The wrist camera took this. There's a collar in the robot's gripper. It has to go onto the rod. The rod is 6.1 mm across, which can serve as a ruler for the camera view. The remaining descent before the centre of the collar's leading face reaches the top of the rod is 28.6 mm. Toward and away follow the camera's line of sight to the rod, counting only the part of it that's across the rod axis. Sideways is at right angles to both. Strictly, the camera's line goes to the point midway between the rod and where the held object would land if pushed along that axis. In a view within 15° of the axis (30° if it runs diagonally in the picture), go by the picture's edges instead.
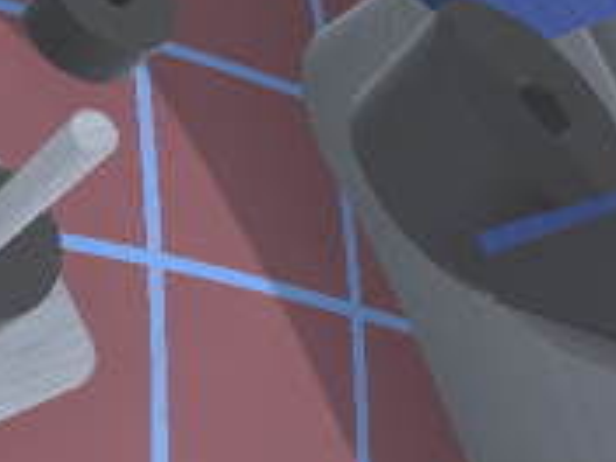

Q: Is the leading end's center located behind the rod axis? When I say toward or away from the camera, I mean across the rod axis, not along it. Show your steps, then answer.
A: Leading end at [450, 185], rod at [95, 132]
Gap along the axis ≈ 28.6 mm
Pushed straight on, it lands at [291, 257]
Its miss has a component of 87.1 px away from the viewer
Scale that way ≈ 5.91 px/mm
Offset = 87.1 / 5.91 = 14.7 mm
Answer: Yes
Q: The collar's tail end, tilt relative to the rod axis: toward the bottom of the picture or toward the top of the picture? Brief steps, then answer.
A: Leading end at [450, 185]
10 mm back along its center line: [508, 137]
If it were straight, that would be at [518, 157]
The difference has a component of 21.3 px toward the top of the picture
At about 10.36 px/mm, that's 21.3 / 10.36 = 2.1 mm
Its tail end leans asin(2.1 / 10) = 12° that way, so its leading end points toward the bottom of the picture
Answer: Up
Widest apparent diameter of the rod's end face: 52 px
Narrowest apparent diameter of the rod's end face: 38 px
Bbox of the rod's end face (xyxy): [71, 109, 118, 154]
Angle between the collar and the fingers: 20°
